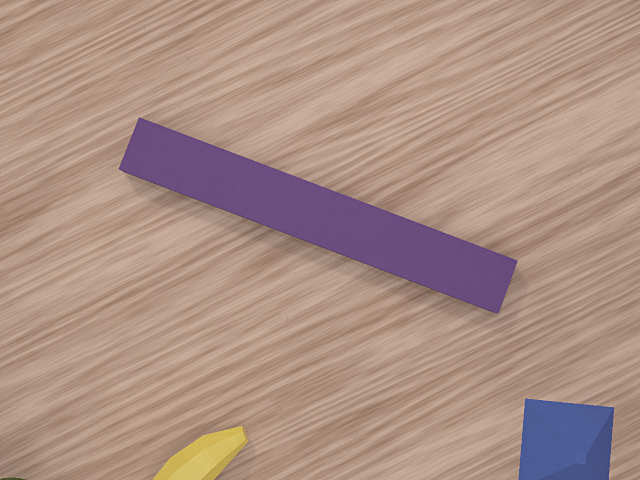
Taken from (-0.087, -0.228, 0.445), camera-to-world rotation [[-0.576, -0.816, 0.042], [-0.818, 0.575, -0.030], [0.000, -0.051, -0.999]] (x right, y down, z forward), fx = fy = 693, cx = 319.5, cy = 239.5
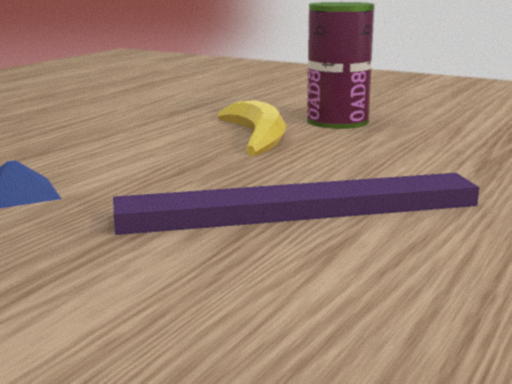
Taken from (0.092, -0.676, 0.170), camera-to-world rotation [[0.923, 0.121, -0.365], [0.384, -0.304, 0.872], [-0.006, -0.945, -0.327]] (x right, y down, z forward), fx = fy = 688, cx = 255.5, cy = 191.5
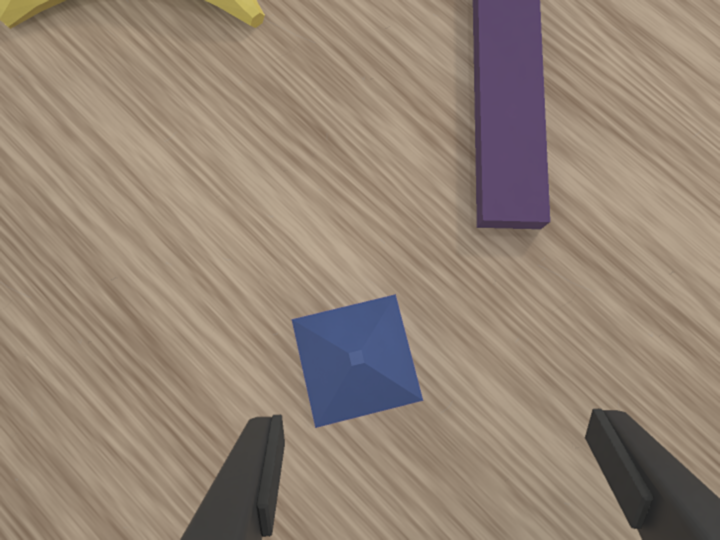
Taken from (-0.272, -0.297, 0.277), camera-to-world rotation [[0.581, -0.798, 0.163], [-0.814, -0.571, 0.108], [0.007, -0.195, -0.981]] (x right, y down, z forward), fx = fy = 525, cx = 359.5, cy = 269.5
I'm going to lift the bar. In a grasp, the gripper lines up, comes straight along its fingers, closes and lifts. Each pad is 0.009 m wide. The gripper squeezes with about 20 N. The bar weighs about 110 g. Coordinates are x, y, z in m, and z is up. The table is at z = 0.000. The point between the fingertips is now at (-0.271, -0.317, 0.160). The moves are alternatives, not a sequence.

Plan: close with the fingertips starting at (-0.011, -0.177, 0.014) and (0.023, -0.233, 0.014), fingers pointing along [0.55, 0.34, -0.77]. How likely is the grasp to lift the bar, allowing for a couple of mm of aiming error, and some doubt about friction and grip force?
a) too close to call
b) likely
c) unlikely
a

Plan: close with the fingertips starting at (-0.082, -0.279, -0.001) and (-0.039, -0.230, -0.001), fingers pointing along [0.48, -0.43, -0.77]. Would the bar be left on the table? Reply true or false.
true

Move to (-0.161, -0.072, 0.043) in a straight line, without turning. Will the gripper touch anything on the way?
No.

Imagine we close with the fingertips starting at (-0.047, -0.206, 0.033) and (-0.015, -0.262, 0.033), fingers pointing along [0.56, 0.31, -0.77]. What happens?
The fingers miss it, and close on air.

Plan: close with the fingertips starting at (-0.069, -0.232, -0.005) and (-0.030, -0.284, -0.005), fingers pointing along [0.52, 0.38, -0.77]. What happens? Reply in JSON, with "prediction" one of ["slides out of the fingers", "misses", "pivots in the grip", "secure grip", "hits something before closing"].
{"prediction": "hits something before closing"}

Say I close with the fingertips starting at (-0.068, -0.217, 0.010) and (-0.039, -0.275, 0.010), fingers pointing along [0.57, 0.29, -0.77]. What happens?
It's held firmly, and lifts cleanly.

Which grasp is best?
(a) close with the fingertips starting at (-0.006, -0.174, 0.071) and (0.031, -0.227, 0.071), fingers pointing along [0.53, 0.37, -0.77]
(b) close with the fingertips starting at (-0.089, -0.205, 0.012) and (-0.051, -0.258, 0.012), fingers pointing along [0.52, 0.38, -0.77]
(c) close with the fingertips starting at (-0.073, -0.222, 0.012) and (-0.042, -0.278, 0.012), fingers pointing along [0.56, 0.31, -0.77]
(c)
